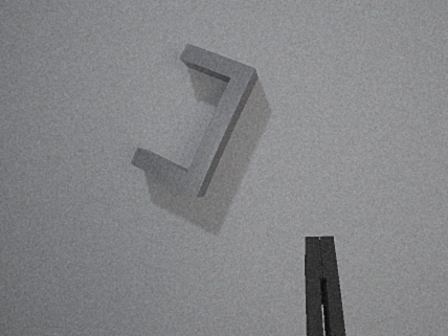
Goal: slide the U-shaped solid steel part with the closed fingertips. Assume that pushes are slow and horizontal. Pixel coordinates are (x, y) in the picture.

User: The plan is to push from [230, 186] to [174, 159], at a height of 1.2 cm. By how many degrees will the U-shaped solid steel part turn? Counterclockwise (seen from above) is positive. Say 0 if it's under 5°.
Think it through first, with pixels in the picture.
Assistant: In the picture, it goes mostly left.
The center of mass is at [203, 123].
The push's line passes below the center of mass.
Pushing left, below the center of mass, turns it clockwise.
Answer: -28
